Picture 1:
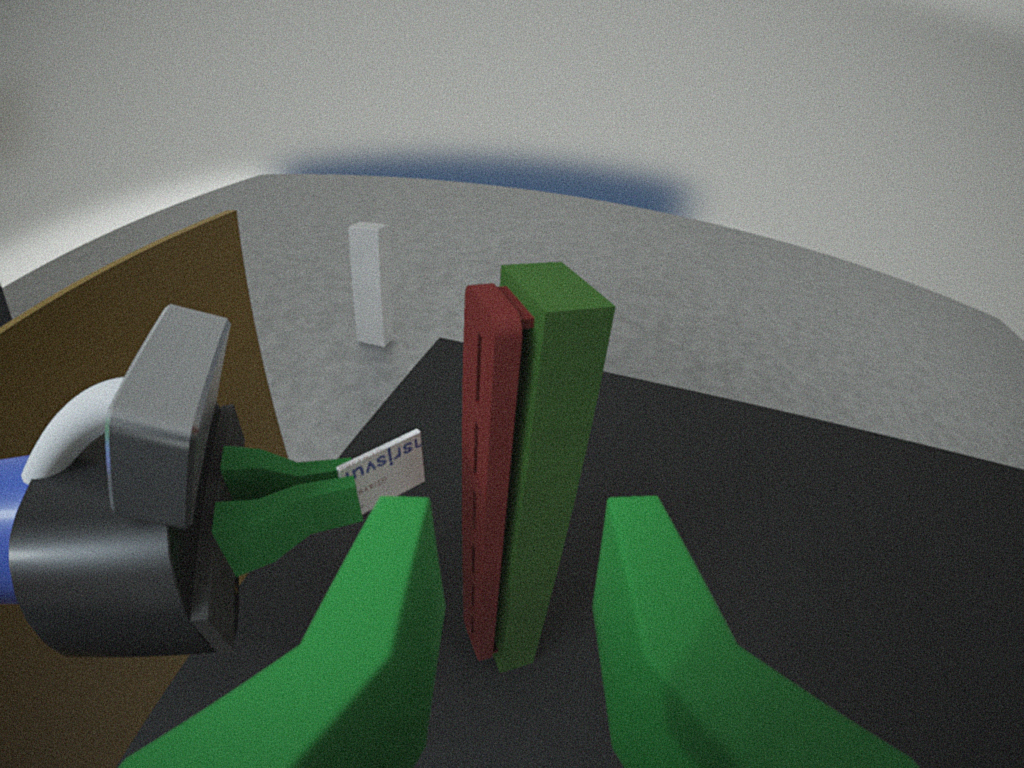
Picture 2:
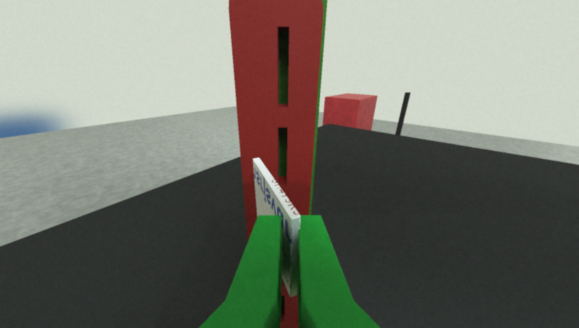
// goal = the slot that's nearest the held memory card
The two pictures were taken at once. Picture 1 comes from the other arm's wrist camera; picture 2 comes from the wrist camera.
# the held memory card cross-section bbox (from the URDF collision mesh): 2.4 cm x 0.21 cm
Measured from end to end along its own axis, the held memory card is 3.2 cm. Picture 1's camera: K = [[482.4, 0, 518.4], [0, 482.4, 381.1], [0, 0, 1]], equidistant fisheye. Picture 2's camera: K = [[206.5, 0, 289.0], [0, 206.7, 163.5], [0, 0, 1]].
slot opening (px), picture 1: (475, 451)
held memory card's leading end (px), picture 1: (421, 455)
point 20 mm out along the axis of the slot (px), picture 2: (280, 180)
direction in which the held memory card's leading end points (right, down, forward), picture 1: [0.72, -0.34, 0.60]
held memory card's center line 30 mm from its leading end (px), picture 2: (291, 254)
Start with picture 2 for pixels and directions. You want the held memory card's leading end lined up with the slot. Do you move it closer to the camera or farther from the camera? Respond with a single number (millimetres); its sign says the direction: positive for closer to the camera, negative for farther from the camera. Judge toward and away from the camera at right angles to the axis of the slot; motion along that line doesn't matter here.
+6.2
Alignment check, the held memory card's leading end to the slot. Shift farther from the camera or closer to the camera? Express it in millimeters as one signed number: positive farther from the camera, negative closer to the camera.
-6.2
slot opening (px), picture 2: (282, 157)
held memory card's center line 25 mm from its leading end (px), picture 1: (361, 485)
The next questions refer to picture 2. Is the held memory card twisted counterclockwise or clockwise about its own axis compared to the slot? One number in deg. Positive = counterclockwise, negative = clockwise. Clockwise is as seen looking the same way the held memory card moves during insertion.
+1
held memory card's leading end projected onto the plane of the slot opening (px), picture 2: (263, 167)
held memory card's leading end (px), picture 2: (258, 189)
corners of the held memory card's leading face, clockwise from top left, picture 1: (417, 428), (420, 431), (425, 480), (422, 477)
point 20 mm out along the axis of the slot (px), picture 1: (420, 461)
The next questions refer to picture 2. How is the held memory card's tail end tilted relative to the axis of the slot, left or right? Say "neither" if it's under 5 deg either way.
right
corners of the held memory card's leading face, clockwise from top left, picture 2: (252, 158), (258, 157), (262, 216), (257, 217)
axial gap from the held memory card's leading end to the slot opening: 18.1 mm
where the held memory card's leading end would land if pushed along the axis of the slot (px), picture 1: (469, 447)
